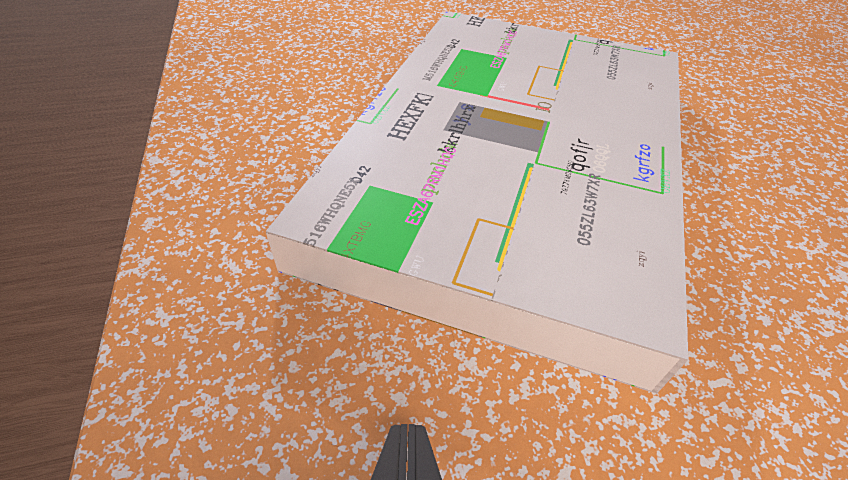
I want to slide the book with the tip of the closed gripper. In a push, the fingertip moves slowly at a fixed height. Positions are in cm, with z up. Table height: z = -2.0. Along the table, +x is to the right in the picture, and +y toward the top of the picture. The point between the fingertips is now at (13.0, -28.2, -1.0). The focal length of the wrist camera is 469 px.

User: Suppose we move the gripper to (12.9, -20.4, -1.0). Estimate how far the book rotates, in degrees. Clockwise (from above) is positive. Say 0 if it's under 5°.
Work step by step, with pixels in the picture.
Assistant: The push goes from (407, 431) to (410, 239).
In the picture, it goes mostly up.
The center of mass is at (517, 140). Projected to the push's height, it's at (516, 144).
The push's line passes left of the center of mass.
Pushing up, left of the center of mass, turns it clockwise.
Answer: 7
